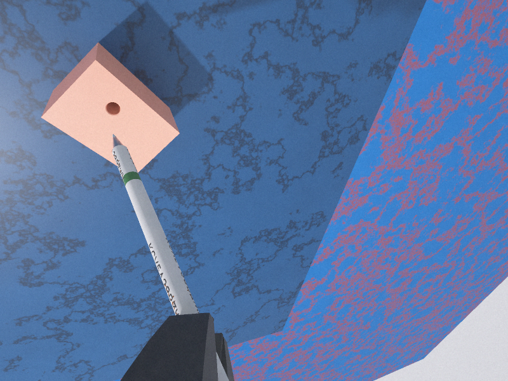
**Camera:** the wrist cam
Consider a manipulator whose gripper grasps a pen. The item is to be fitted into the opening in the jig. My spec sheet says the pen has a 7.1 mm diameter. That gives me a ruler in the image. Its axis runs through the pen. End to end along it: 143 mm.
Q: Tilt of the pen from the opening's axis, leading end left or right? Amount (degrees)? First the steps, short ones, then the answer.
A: Leading end at [113, 134]
50 mm back along its center line: [144, 208]
If it were straight, that would be at [114, 193]
The difference has a component of 30.3 px right
At about 2.77 px/mm, that's 30.3 / 2.77 = 10.9 mm
Its tail end leans asin(10.9 / 50) = 13° that way, so its leading end points left
Answer: left, 13°

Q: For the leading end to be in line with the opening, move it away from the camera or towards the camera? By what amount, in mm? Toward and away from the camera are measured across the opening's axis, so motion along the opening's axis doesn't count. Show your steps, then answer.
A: Leading end at [113, 134], opening at [113, 108]
Gap along the axis ≈ 38.5 mm
Pushed straight in, it lands at [112, 106]
Its miss has a component of 2.1 px towards the camera
Scale that way ≈ 1.62 px/mm
Offset = 2.1 / 1.62 = 1.3 mm
Answer: away, 1.3 mm

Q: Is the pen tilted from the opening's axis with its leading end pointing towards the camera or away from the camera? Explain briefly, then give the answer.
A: Leading end at [113, 134]
50 mm back along its center line: [144, 208]
If it were straight, that would be at [114, 193]
The difference has a component of 20.1 px away from the camera
At about 2.03 px/mm, that's 20.1 / 2.03 = 9.9 mm
Its tail end leans asin(9.9 / 50) = 11° that way, so its leading end points towards the camera
Answer: towards
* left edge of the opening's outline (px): [106, 108]
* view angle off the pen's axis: 39°
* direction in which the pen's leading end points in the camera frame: [-0.50, -0.71, 0.50]
